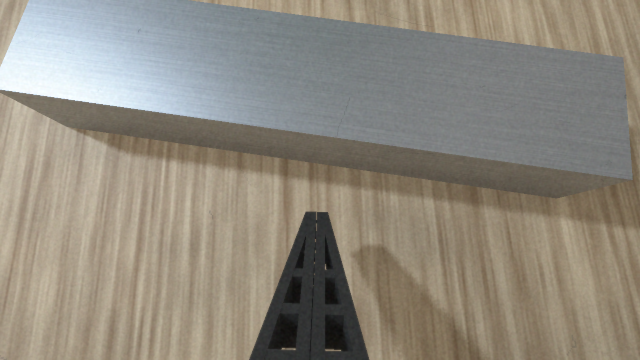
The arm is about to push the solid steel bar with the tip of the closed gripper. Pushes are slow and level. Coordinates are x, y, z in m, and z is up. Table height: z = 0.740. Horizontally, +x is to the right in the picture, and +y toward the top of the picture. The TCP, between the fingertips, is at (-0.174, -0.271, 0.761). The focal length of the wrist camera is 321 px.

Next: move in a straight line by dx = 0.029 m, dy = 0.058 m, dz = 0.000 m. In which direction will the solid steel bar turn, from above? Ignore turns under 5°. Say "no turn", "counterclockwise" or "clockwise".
counterclockwise
